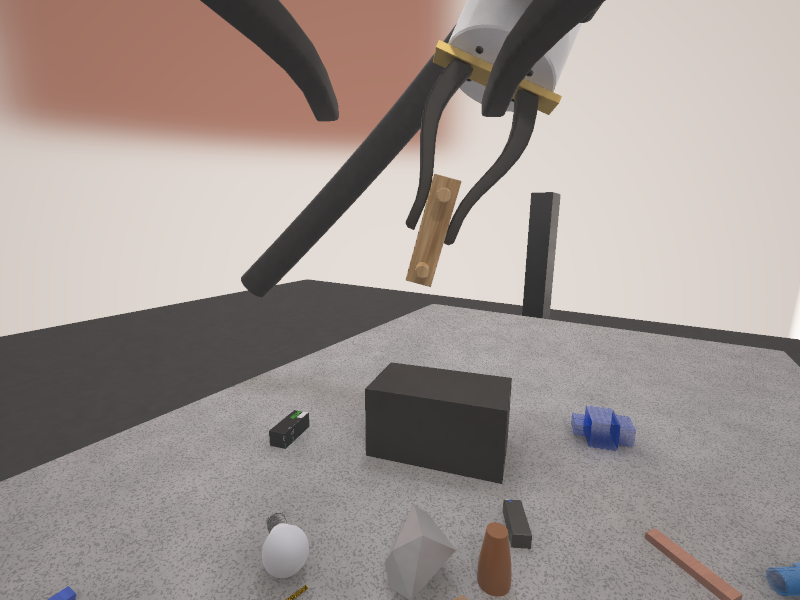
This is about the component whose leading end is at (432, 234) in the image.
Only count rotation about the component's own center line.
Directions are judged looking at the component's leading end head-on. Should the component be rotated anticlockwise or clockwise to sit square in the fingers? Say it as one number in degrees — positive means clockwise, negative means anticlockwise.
8

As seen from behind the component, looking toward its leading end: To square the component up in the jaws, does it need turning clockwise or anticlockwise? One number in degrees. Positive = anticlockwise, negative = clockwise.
8
